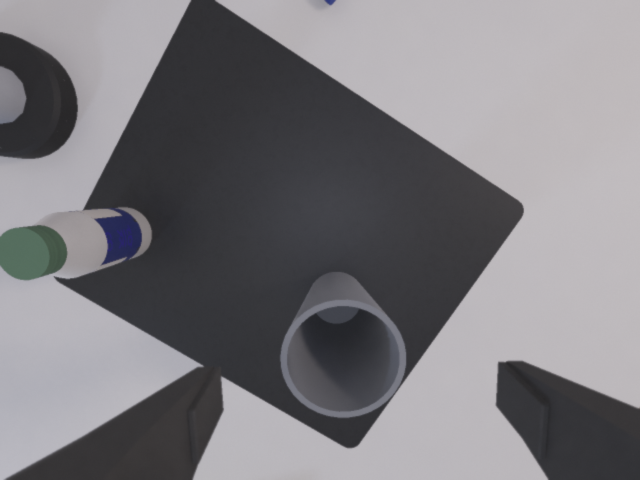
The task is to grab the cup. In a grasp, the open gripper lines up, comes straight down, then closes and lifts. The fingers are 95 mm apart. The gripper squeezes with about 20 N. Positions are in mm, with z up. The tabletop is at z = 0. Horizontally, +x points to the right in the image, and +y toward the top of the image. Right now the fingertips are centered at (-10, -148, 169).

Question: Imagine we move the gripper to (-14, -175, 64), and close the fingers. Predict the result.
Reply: It's held firmly, and lifts cleanly.

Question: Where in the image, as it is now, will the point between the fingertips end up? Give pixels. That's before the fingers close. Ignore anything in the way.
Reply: (335, 333)

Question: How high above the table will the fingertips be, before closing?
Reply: 64 mm

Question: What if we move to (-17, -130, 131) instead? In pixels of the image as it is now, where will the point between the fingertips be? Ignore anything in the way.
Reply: (335, 301)

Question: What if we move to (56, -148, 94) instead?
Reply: (461, 310)

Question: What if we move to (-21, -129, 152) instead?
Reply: (326, 317)

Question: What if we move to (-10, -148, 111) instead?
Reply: (347, 321)
